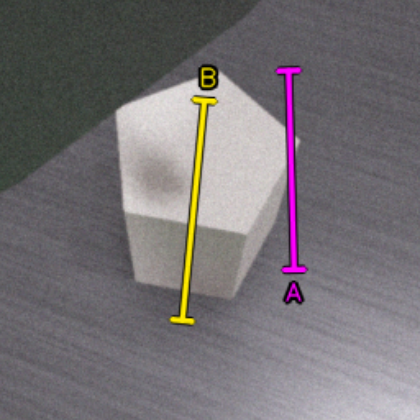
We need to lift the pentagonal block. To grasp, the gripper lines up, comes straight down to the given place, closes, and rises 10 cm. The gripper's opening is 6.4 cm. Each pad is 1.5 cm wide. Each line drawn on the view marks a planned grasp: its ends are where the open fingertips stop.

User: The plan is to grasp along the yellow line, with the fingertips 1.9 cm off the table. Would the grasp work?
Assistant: Yes.
